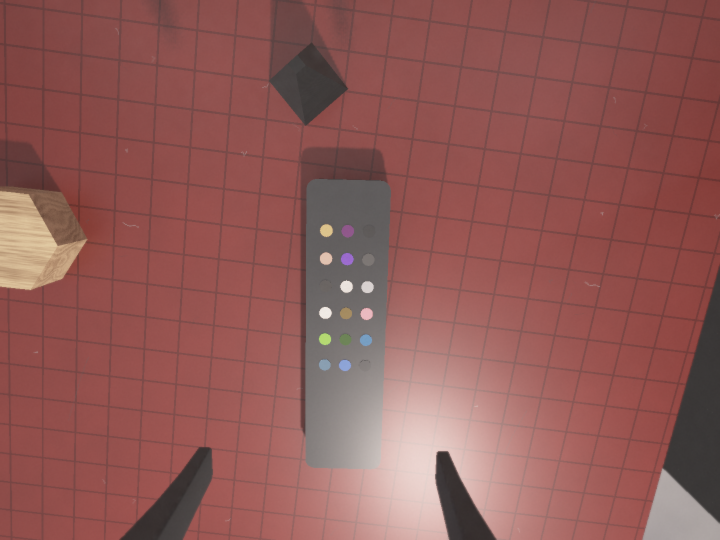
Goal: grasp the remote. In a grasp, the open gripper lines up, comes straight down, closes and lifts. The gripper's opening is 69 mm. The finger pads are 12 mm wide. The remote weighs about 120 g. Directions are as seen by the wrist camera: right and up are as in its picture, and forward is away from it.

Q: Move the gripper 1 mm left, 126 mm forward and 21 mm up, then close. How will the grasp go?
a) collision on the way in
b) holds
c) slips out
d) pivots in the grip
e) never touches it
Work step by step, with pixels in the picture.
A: Open fingertips: (278, 336) and (399, 338)
Their height above the table: 26 mm
Way in: clear.
Between the pads: nothing. They close 7 mm short of it.
Answer: e

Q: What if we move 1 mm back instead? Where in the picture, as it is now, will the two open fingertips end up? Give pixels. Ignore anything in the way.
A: (211, 463) and (436, 466)

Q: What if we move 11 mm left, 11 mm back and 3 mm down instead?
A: (163, 488) and (404, 492)

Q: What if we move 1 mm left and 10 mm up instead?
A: (209, 429) and (432, 433)
